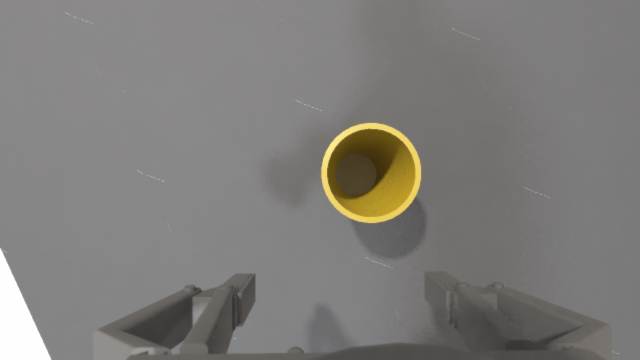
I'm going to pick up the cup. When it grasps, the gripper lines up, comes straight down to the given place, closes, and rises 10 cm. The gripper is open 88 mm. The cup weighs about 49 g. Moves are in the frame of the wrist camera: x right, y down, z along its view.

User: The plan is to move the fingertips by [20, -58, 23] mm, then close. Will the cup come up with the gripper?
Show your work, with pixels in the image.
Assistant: Open fingertips: [297, 176] and [445, 174]
Their height above the table: 100 mm
Way in: clear.
Between the pads: nothing. They close 10 mm short of it.
Answer: No.

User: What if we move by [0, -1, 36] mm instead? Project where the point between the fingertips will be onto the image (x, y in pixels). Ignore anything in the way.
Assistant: [336, 265]

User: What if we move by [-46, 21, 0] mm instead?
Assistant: [252, 325]

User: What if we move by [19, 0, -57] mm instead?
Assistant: [404, 340]
